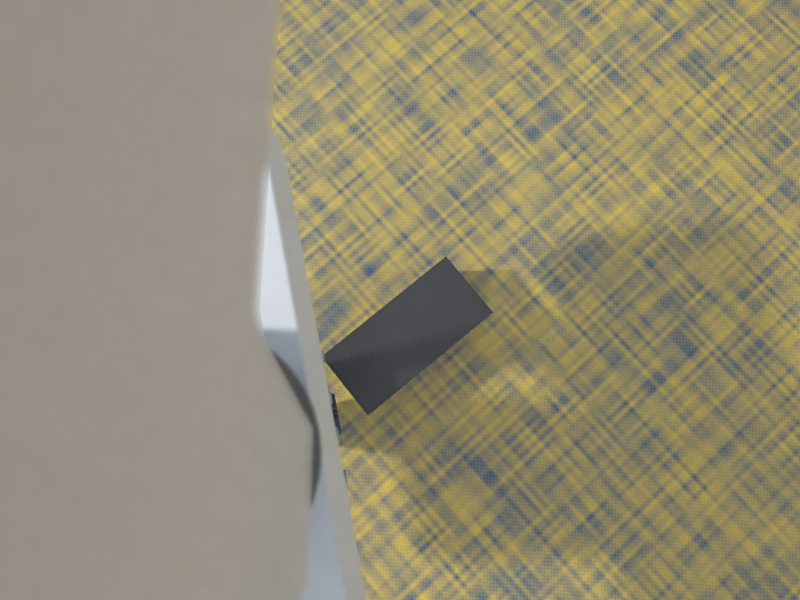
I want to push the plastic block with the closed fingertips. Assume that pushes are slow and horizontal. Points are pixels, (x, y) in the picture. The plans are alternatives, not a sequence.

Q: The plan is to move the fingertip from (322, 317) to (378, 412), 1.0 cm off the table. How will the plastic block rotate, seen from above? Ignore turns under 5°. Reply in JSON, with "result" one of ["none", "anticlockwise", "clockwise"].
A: {"result": "anticlockwise"}

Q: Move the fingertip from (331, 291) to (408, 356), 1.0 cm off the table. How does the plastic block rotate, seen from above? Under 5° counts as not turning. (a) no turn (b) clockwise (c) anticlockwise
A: c

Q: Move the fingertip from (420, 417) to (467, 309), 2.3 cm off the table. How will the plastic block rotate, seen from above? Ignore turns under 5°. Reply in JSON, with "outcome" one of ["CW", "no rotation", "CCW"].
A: {"outcome": "CCW"}
